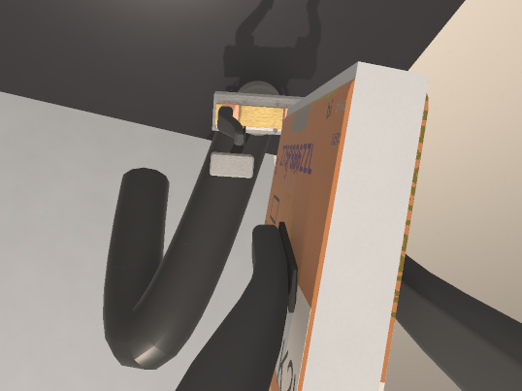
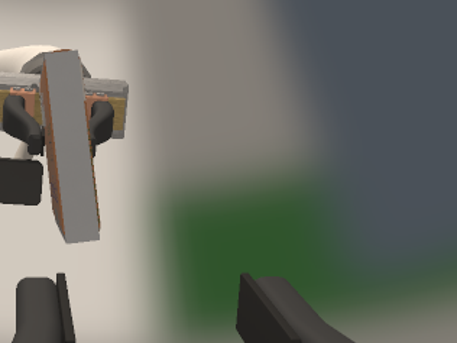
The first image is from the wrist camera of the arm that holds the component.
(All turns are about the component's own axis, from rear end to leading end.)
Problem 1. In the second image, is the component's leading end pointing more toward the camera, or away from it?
Toward

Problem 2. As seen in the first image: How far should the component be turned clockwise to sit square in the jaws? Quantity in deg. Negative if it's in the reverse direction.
-10

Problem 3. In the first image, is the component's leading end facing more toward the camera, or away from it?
Away

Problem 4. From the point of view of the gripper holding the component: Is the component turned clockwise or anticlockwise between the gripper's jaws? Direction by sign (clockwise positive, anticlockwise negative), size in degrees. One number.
10

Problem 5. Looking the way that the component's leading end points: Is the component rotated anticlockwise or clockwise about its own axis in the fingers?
Clockwise
